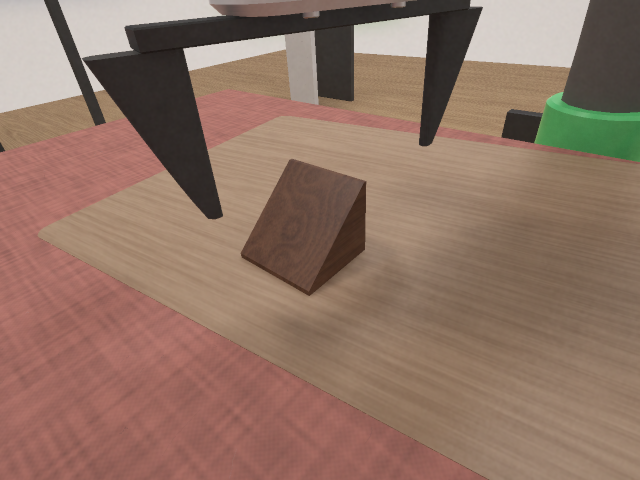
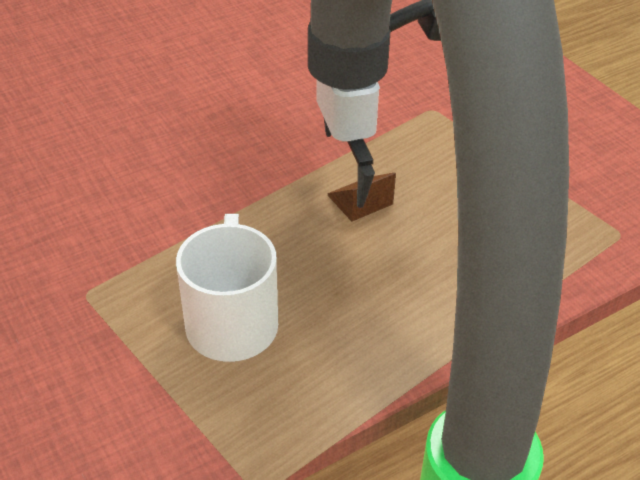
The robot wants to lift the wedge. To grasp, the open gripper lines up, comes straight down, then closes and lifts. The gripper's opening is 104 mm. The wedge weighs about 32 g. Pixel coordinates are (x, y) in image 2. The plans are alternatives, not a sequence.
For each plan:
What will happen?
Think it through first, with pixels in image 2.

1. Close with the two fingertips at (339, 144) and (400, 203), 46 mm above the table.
Way in: clear.
Between the pads: nothing. They close 5 mm short of it.
Answer: The fingers miss it, and close on air.

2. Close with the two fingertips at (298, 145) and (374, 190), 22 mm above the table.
Way in: a finger hits the wedge at (378, 179).
Answer: A finger hits the wedge on the way in.
